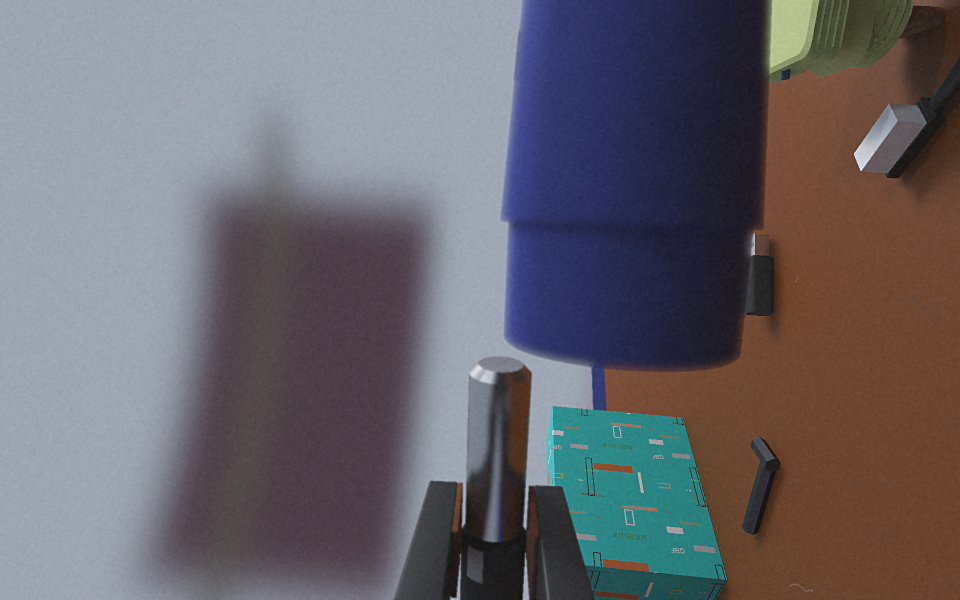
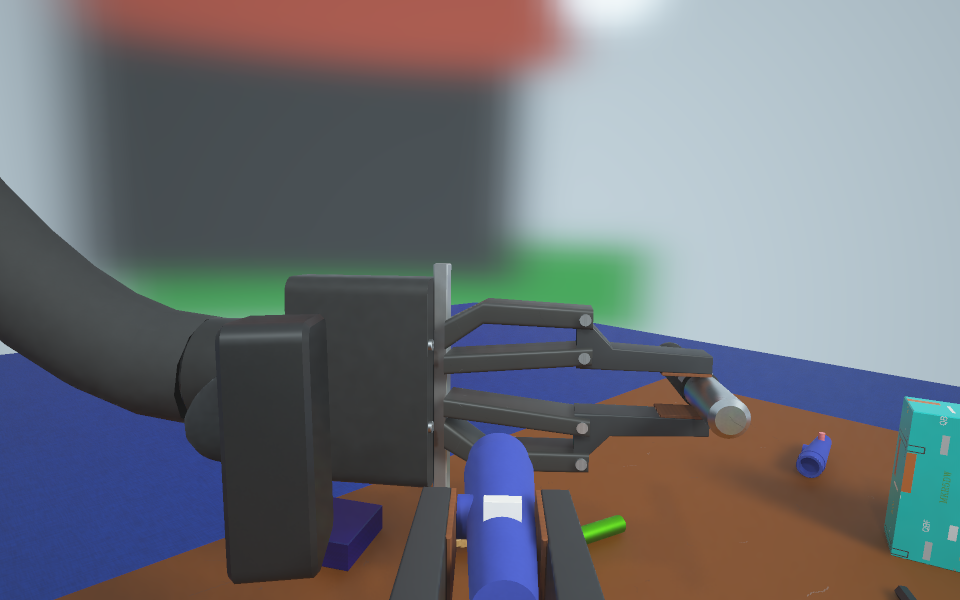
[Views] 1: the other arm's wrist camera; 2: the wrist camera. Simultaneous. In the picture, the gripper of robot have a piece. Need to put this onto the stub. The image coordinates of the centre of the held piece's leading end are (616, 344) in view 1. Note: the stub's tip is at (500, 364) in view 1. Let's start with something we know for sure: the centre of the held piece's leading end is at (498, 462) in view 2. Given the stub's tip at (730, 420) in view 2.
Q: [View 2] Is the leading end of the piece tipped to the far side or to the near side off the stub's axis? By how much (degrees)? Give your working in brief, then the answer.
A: Leading end at (498, 462)
50 mm back along its center line: (501, 547)
If it were straight, that would be at (473, 545)
The difference has a component of 9.4 px to the far side
At about 4.45 px/mm, that's 9.4 / 4.45 = 2.1 mm
Its tail end leans asin(2.1 / 50) = 2° that way, so its leading end points to the near side
Answer: 2 deg to the near side

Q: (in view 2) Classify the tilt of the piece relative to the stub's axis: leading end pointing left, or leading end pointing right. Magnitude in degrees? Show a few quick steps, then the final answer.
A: Leading end at (498, 462)
50 mm back along its center line: (501, 547)
If it were straight, that would be at (473, 545)
The difference has a component of 25.5 px right
At about 4.43 px/mm, that's 25.5 / 4.43 = 5.8 mm
Its tail end leans asin(5.8 / 50) = 7° that way, so its leading end points left
Answer: 7 deg left
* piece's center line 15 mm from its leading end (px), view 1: (630, 159)
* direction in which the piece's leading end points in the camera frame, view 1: [-0.04, 0.99, 0.14]
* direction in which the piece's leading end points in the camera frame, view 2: [0.02, -0.11, 0.99]
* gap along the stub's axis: 30.1 mm
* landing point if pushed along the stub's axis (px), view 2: (507, 431)
